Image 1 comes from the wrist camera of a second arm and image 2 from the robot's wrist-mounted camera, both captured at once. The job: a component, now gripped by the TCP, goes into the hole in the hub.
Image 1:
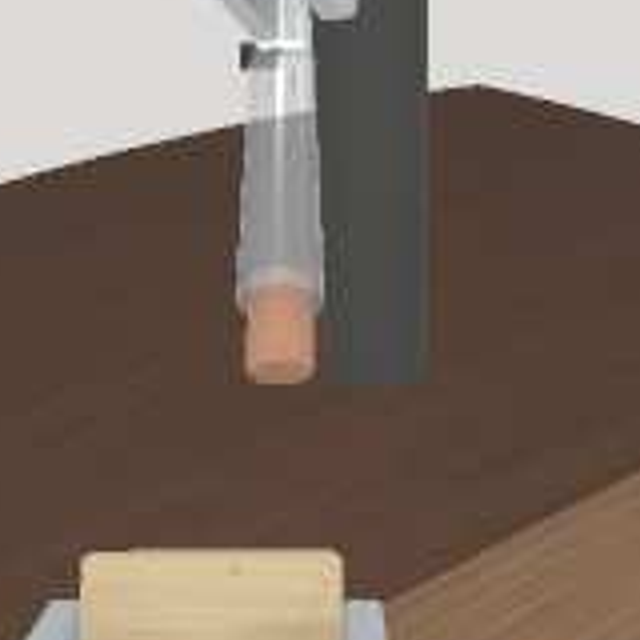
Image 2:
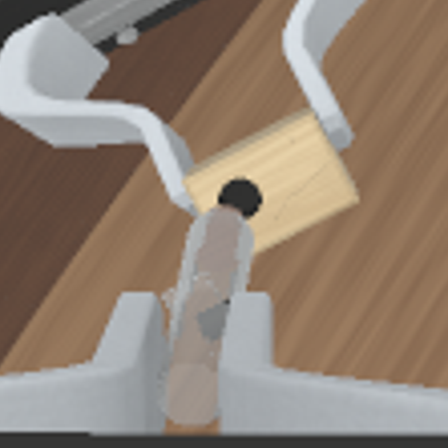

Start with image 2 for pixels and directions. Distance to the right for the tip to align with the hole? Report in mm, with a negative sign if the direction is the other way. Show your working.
Tip at [223, 227], hole at [240, 199]
Gap along the axis ≈ 21.1 mm
Pushed straight in, it lands at [232, 200]
Its miss has a component of 7.7 px to the left
Scale that way ≈ 5.63 px/mm
Offset = 7.7 / 5.63 = 1.4 mm
Answer: 1.4
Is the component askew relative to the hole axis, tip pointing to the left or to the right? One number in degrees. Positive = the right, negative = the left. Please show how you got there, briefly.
Tip at [223, 227]
50 mm back along its center line: [201, 342]
If it were straight, that would be at [189, 329]
The difference has a component of 11.6 px to the right
At about 8.97 px/mm, that's 11.6 / 8.97 = 1.3 mm
Its rear end leans asin(1.3 / 50) = 1° that way, so its tip points to the left
Answer: -1
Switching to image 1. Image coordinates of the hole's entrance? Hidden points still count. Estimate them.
[266, 560]
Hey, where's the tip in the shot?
[279, 373]
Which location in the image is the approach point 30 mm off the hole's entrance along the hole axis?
[269, 302]
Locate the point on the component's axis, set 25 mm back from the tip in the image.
[280, 185]
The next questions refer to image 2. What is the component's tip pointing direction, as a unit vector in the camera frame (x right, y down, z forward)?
[-0.02, -0.36, 0.93]
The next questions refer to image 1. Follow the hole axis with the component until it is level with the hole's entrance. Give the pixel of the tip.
[278, 559]
